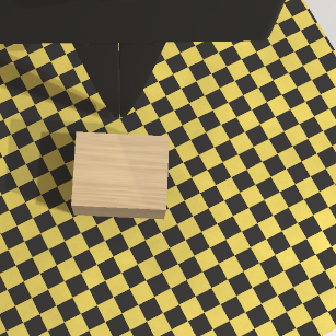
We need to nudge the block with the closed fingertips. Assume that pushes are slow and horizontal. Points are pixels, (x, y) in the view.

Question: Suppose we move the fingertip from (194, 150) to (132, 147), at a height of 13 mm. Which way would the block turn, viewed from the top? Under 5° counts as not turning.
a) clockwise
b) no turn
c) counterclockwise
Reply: c
